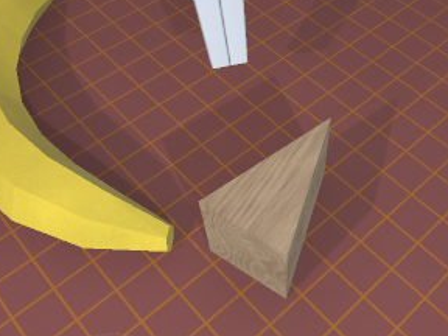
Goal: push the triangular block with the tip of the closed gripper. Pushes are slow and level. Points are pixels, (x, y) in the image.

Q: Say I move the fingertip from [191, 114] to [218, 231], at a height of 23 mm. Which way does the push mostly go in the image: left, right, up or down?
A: down

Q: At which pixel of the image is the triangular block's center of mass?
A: [275, 214]

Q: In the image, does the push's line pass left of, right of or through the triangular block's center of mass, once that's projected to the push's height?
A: Left of it

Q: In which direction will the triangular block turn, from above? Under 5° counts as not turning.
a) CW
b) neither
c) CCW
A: c
